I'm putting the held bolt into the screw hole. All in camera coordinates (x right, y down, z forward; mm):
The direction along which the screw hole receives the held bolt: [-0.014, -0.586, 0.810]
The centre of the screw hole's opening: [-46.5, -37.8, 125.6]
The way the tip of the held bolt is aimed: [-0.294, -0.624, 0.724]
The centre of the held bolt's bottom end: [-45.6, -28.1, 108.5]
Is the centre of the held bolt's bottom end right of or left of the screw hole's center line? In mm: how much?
right, 0.6 mm
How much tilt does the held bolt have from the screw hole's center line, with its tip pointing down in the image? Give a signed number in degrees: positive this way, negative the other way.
-5
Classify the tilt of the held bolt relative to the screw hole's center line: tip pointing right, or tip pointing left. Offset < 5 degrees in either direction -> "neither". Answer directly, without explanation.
left
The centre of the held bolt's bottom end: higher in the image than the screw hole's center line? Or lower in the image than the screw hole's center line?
higher
